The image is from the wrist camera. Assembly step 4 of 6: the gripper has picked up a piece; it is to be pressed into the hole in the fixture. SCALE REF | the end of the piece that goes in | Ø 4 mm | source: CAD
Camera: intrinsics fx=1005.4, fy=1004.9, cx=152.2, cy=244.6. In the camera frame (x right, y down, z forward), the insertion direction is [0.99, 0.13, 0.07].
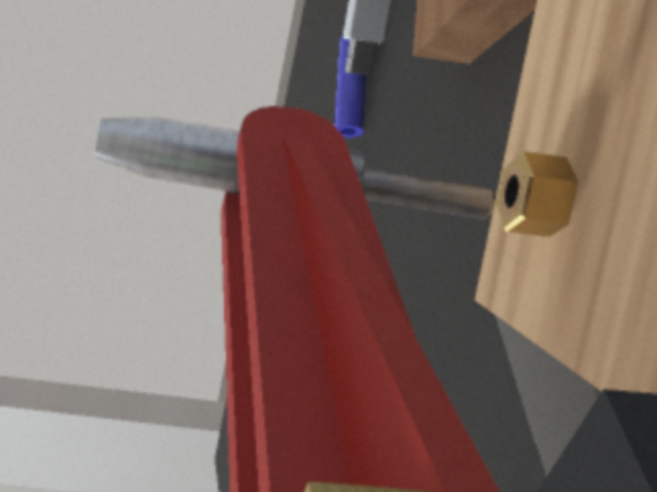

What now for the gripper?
Swing the piece's tail end 2° down in the image and 4° toward the camera, pivoting on its tip. Move the piece 2 mm up in the image and 3 mm away from the camera. Then push it straight in.
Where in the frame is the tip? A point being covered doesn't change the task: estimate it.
(491, 205)
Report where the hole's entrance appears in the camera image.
(512, 191)
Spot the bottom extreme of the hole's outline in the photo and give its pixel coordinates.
(509, 208)
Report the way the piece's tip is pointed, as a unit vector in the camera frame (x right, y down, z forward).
[0.99, 0.17, 0.01]
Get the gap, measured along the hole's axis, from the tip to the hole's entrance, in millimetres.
4 mm
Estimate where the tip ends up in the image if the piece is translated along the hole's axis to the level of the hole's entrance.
(517, 208)
